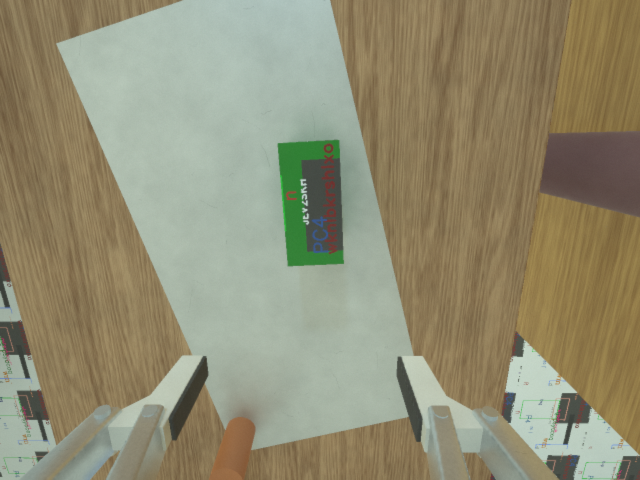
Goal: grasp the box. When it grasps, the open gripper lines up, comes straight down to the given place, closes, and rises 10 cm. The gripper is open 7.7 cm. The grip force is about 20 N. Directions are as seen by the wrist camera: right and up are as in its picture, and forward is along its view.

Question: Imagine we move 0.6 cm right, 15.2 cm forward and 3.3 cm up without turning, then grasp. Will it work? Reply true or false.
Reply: false
